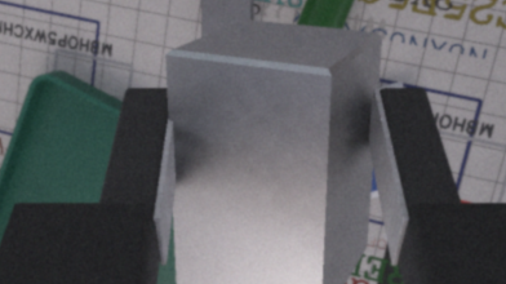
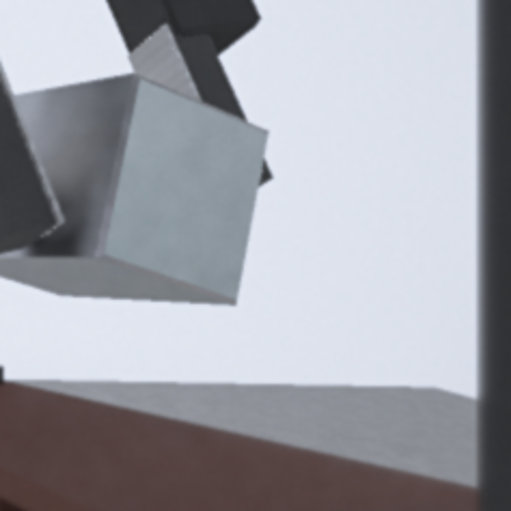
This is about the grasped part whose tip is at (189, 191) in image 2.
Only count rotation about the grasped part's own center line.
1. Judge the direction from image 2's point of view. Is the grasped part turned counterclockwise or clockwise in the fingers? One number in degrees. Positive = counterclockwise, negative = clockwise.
-25.5
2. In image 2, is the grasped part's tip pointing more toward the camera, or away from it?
Toward
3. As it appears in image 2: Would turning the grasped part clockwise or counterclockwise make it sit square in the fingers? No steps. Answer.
Counterclockwise
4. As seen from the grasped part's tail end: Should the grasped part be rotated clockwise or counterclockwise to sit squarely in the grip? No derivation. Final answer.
Clockwise
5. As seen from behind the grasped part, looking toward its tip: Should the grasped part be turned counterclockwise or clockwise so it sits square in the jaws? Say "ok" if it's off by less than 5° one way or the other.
Clockwise
